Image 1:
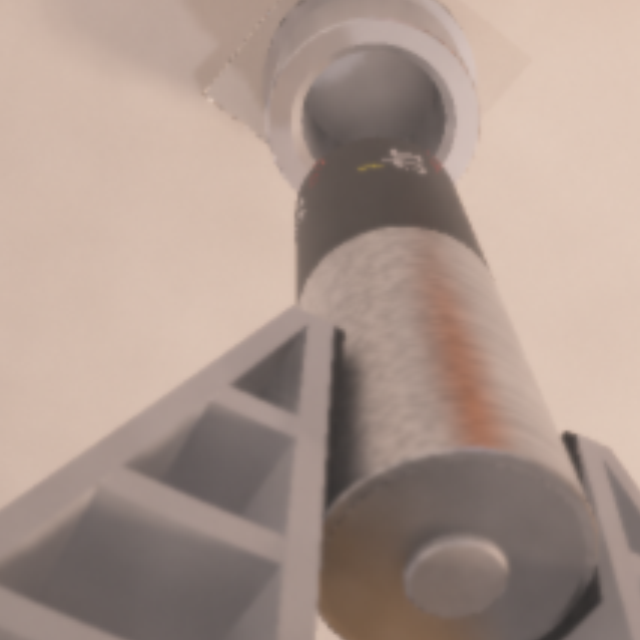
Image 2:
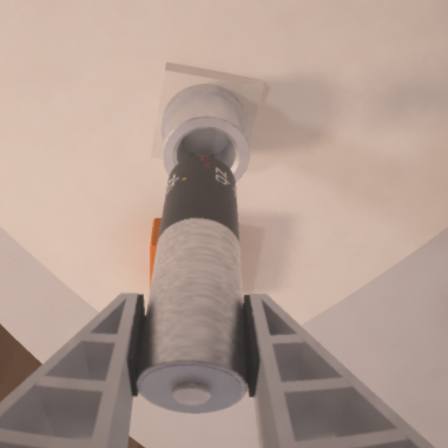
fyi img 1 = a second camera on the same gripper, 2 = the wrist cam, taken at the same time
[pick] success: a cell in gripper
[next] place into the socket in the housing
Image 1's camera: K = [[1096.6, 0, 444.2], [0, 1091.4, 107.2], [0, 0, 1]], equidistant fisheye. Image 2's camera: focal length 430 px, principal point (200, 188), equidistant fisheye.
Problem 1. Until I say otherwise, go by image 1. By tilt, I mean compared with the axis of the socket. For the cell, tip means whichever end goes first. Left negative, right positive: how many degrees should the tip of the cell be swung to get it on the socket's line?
2°
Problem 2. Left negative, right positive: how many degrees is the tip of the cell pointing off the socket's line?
-2°
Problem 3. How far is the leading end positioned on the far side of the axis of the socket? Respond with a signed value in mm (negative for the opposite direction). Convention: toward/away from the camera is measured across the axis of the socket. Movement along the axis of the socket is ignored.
+5
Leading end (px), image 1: (377, 214)
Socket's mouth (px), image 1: (373, 123)
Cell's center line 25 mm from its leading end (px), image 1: (395, 299)
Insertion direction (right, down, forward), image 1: [-0.09, -0.27, 0.96]
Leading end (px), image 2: (201, 184)
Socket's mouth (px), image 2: (206, 157)
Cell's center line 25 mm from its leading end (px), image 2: (199, 237)
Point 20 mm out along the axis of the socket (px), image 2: (207, 187)
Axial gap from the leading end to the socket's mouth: 25 mm
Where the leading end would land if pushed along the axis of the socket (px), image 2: (201, 147)
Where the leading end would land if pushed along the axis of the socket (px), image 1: (371, 153)
